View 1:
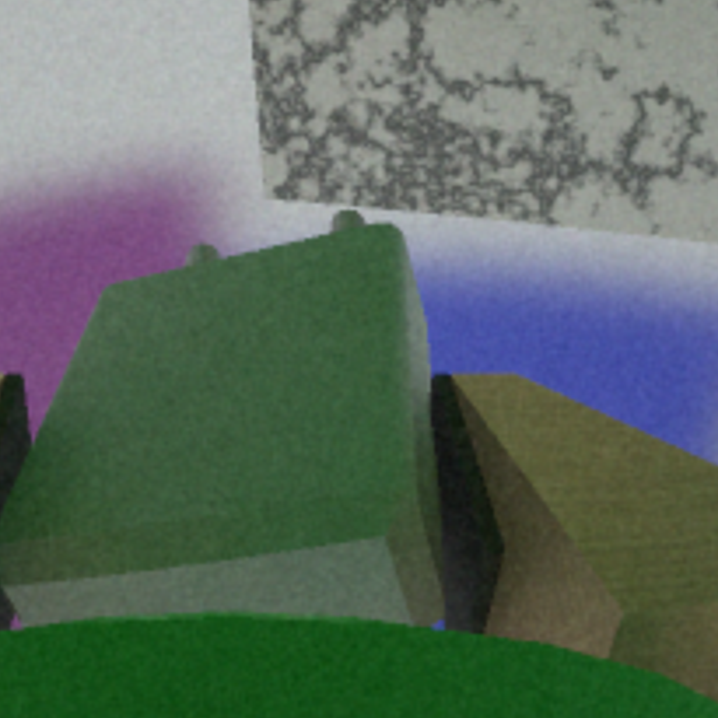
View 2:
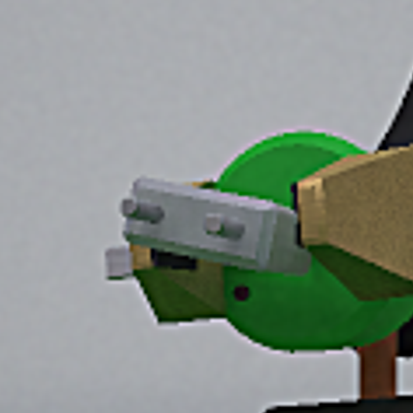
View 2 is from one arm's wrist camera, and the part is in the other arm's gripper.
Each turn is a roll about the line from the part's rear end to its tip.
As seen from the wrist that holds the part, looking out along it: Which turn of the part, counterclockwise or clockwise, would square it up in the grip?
clockwise
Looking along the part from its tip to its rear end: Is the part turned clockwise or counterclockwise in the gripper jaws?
clockwise
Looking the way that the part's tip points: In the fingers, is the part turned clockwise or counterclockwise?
counterclockwise
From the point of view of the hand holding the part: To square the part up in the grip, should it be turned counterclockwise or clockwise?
clockwise
